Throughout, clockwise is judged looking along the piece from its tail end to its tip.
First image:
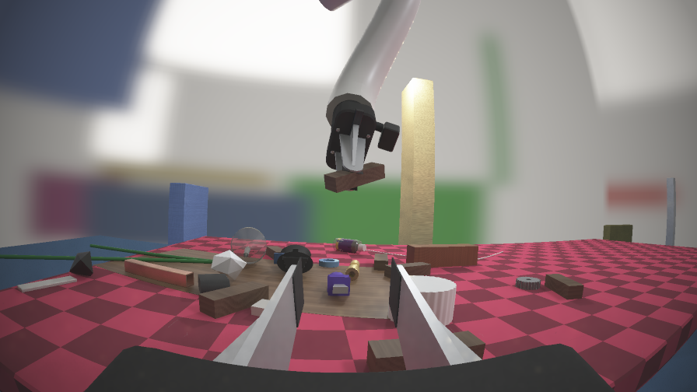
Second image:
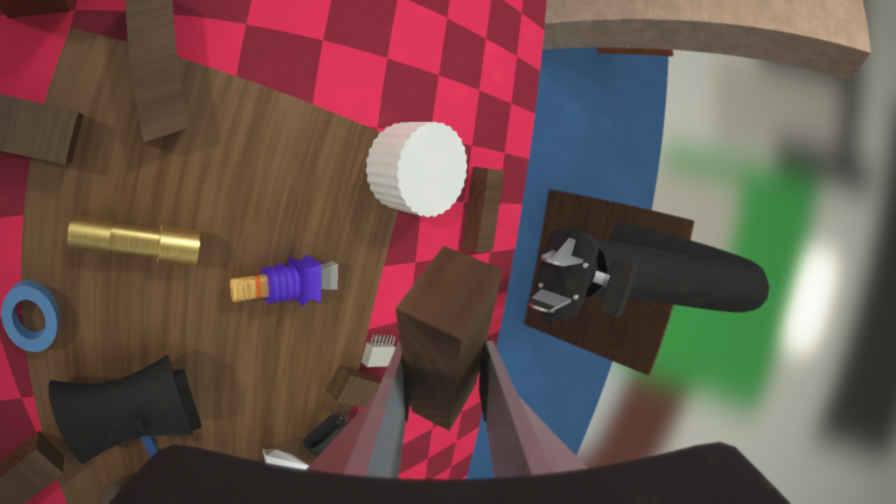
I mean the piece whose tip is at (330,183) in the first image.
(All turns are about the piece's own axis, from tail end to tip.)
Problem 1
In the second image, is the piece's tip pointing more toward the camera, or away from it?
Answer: Away
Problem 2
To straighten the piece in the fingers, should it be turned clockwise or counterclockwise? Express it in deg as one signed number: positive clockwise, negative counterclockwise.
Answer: -28.6
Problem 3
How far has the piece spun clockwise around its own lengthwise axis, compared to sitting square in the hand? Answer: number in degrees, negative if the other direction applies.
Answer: 28.6
